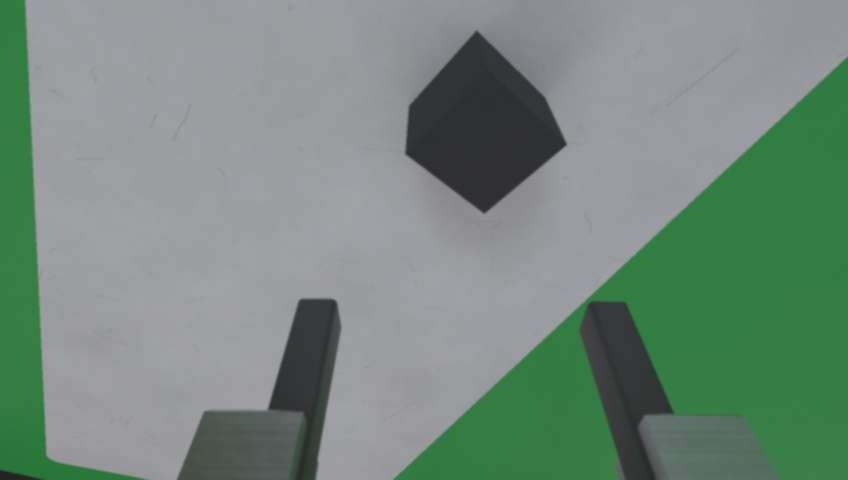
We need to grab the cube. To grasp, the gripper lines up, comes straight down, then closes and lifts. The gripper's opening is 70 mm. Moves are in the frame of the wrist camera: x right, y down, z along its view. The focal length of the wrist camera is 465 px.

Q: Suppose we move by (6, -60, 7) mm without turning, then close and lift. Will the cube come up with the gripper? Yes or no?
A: Yes

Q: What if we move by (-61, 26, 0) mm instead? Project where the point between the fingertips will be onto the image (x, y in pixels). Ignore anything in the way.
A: (249, 406)

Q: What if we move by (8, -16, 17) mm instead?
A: (480, 256)

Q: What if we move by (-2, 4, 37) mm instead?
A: (449, 310)
